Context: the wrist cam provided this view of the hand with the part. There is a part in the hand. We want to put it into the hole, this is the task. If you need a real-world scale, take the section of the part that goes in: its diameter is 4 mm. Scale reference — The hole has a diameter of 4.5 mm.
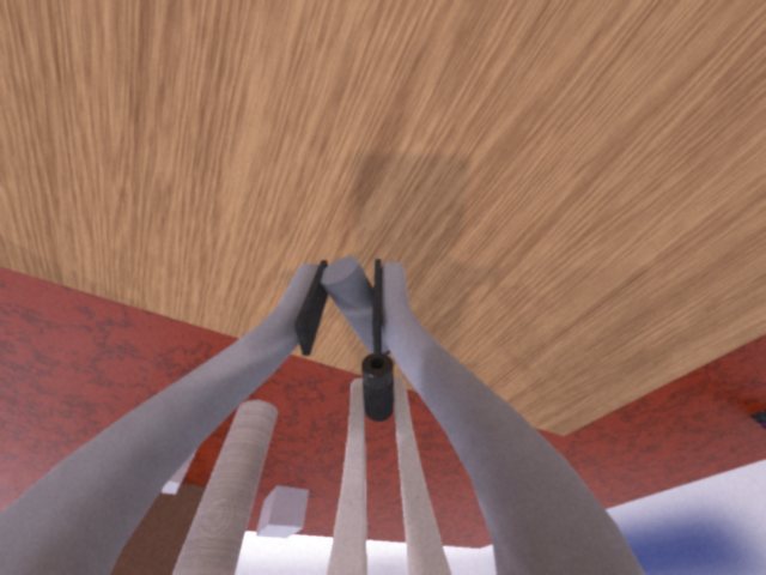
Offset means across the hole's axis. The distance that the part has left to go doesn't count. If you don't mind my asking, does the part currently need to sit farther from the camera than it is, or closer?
farther
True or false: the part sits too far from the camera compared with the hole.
False
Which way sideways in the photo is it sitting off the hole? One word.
right
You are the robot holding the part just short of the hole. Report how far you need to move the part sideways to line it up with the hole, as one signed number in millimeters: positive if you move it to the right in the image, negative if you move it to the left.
-3 mm
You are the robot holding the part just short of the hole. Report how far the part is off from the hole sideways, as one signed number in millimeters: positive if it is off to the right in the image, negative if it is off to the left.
+3 mm
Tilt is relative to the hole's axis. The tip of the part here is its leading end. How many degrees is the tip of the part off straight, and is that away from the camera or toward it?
5°, away from the camera
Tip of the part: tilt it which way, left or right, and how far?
21° to the left
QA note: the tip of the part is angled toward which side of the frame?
Right
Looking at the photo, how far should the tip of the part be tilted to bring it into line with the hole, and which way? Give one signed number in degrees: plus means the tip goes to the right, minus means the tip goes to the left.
-21°
